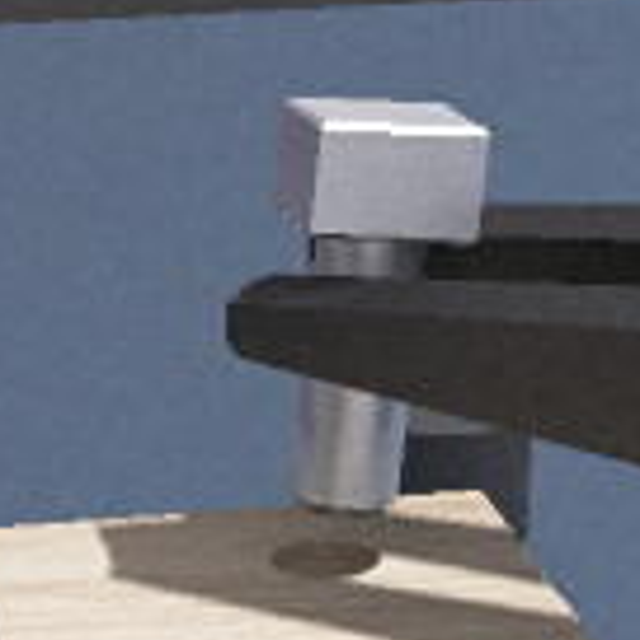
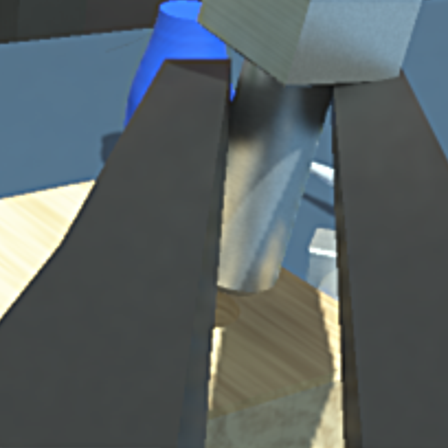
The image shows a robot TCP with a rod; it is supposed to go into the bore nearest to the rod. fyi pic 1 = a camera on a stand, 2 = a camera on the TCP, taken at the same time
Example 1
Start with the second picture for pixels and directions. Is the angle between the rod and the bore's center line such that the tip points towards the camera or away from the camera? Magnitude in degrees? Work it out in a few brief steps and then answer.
If it were straight, the rod would be seen about 65° from end-on
It's seen about 64° from end-on
Its tail end leans 65 - 64 = 1° towards the camera, so its tip points away from the camera
So: away, 1°
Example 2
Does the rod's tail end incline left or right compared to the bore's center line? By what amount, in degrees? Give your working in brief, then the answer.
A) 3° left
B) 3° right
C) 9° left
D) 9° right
Tip at (228, 278)
20 mm back along its center line: (283, 94)
If it were straight, that would be at (249, 87)
The difference has a component of 33.8 px right
At about 10.45 px/mm, that's 33.8 / 10.45 = 3.2 mm
Its tail end leans asin(3.2 / 20) = 9° that way, so its tip points left
So: D
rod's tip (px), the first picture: (341, 510)
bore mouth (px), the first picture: (325, 559)
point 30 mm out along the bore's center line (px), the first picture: (331, 218)
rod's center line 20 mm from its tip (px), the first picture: (367, 277)
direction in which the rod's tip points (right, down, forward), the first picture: [-0.06, 0.94, 0.34]
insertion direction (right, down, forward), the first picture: [0.05, 0.89, 0.46]
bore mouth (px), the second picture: (192, 307)
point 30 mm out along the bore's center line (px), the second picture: (223, 18)
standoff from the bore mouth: 3.4 mm
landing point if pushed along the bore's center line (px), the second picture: (225, 309)
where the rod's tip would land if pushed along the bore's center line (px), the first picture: (340, 547)
